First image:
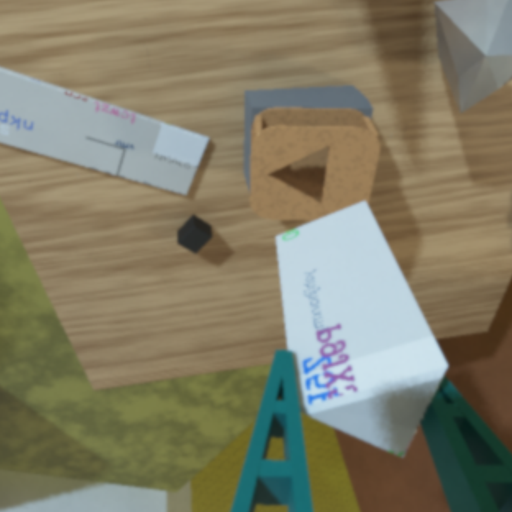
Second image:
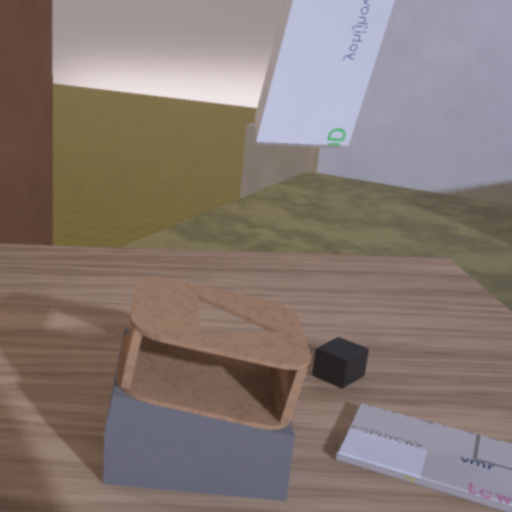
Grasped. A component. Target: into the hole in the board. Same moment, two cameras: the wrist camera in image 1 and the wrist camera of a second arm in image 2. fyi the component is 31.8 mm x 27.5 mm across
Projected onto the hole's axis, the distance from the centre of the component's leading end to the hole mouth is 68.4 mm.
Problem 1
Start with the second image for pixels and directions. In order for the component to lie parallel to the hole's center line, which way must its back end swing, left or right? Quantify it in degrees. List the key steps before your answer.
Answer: Tip at (285, 137)
30 mm back along its center line: (313, 35)
If it were straight, that would be at (314, 35)
The difference has a component of 0.8 px left
At about 3.63 px/mm, that's 0.8 / 3.63 = 0.2 mm
Its back end leans asin(0.2 / 30) = 0° that way
Final answer: 0°

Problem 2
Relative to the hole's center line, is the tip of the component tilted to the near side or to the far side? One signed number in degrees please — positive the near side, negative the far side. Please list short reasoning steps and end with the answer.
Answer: If it were straight, the component would be seen about 81° from end-on
It's seen about 76° from end-on
Its back end leans 81 - 76 = 5° to the near side, so its tip points to the far side
Final answer: -5

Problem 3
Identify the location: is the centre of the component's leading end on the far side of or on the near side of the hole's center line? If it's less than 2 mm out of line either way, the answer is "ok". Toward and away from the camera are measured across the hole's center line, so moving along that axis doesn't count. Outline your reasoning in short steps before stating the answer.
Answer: The second image: tip at (285, 137), hole at (226, 319)
The first image: tip at (328, 237), hole at (306, 175)
Let g be the gap along the axis, d the offset away from the second image's camera, and s the offset to the right in the second image
s ≈ 2.1 mm
In the second image it looks 57.5 mm out along the axis: 0.92 g + 0.39 d = 57.5
In the first image it looks 22.7 mm out along the axis: 0.5 g + 0.79 d - 0.35 s = 22.7
Solving: g = 68.2 mm, d = -13.5 mm
Final answer: near side
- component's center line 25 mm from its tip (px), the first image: (341, 283)
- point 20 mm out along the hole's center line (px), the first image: (310, 197)
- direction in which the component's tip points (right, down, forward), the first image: [0.03, -0.54, 0.84]
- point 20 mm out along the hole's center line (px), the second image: (240, 268)
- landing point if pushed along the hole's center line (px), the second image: (227, 337)
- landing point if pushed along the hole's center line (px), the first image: (309, 150)
